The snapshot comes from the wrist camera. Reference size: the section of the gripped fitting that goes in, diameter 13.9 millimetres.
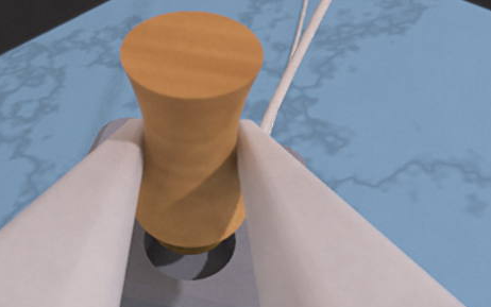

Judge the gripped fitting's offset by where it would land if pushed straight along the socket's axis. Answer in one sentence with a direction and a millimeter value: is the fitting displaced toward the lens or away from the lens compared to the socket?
It is displaced 2.3 mm away from the lens.
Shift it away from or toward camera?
Toward
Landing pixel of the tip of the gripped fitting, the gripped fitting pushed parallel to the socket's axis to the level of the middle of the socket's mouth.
(189, 227)
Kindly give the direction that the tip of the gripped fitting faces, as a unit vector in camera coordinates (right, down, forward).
[-0.01, 0.78, 0.63]
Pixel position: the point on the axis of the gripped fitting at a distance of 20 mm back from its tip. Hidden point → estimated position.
(190, 142)
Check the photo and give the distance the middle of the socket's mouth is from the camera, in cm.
11.3 cm
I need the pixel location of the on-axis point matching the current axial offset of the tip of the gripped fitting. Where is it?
(189, 232)
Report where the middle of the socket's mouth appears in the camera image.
(189, 238)
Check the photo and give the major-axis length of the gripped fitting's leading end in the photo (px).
76
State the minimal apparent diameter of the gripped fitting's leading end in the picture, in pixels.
63
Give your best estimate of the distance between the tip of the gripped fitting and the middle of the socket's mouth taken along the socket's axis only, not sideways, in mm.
1.7
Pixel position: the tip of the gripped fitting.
(189, 221)
